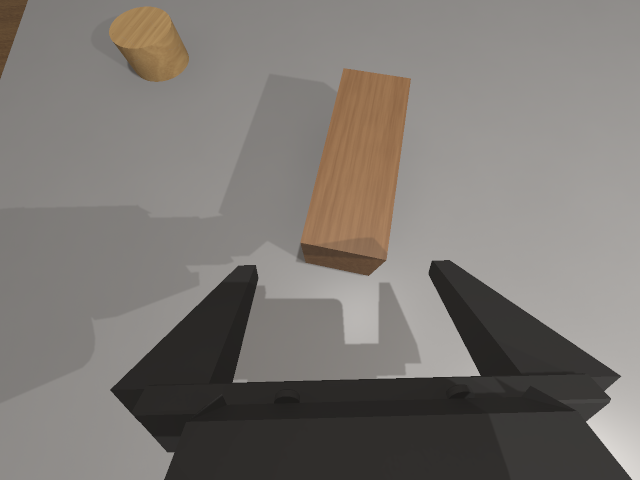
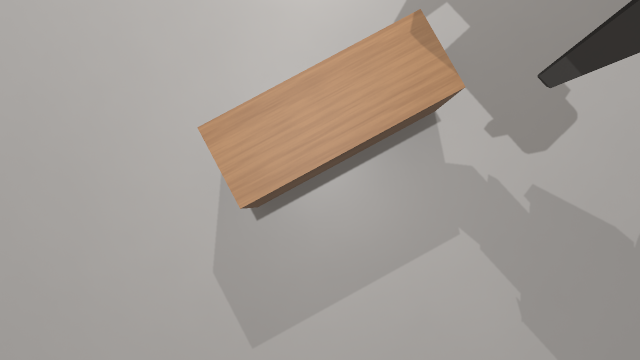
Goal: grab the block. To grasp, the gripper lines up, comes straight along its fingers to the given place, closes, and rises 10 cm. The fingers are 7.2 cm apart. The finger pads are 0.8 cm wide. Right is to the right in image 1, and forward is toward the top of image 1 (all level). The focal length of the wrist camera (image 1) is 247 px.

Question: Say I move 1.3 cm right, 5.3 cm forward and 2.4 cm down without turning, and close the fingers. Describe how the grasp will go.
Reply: It's held firmly, and lifts cleanly.

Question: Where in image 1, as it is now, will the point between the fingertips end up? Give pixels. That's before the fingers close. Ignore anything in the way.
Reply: (360, 186)

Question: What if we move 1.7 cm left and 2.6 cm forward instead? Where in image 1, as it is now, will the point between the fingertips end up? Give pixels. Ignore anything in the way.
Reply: (303, 211)

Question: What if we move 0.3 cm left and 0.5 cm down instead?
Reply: (334, 271)

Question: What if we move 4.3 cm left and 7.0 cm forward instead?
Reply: (254, 131)

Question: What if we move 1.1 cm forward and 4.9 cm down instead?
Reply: (336, 266)

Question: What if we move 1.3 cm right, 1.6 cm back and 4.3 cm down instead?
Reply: (360, 312)

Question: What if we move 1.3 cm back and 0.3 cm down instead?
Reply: (343, 301)

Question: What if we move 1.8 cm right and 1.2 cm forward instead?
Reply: (385, 241)
